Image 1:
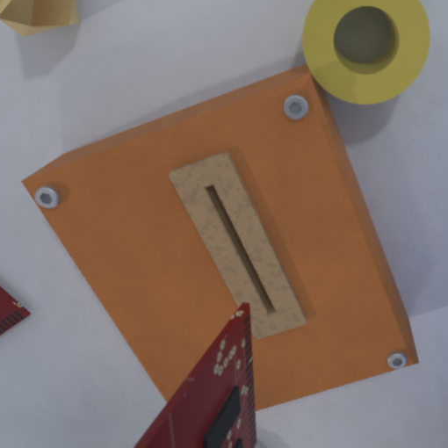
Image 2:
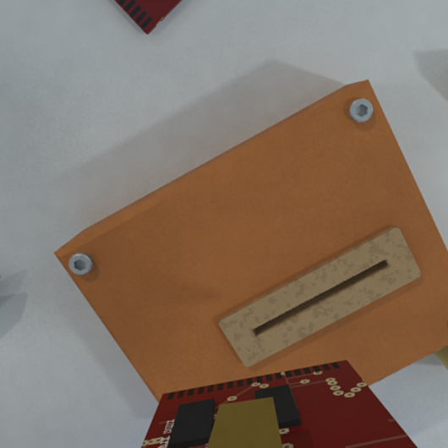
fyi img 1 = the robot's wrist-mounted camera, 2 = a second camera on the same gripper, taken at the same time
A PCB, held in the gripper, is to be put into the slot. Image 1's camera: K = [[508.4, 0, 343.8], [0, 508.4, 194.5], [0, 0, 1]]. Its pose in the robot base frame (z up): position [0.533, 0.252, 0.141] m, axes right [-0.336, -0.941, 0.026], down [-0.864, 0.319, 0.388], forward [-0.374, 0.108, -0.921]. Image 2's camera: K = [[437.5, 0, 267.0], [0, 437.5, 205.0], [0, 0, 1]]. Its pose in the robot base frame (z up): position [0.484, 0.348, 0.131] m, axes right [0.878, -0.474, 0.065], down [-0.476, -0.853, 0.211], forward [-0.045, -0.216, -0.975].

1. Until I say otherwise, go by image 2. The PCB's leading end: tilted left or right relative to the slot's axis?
left
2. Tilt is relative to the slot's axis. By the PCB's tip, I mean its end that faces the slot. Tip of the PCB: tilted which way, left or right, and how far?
4° to the left
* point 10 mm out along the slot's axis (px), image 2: (328, 316)
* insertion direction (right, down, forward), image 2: [-0.06, -0.21, 0.98]
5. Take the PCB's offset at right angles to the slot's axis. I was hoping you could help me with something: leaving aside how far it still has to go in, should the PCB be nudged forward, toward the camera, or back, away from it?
forward
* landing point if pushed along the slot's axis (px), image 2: (253, 325)
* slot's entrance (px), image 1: (242, 253)
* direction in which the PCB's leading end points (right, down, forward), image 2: [-0.08, 0.03, 1.00]
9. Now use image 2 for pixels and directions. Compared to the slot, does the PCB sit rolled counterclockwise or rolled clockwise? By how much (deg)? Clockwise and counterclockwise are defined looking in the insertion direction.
clockwise, 21°
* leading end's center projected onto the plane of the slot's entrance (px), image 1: (263, 313)
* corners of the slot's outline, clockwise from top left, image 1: (204, 188), (213, 185), (275, 312), (268, 314)
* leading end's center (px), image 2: (256, 379)
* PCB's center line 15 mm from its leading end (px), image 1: (222, 424)
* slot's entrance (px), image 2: (320, 299)
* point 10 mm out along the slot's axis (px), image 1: (235, 274)
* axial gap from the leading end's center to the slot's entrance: 24 mm
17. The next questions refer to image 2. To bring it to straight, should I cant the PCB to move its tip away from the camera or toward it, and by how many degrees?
Tip toward the camera, 14°
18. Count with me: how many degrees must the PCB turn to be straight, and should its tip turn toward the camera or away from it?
14 degrees, toward the camera.
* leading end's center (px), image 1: (250, 375)
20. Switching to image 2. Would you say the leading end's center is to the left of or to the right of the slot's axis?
left
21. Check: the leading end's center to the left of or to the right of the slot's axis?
left
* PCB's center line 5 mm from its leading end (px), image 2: (258, 389)
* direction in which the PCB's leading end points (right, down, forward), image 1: [0.21, -0.33, 0.92]
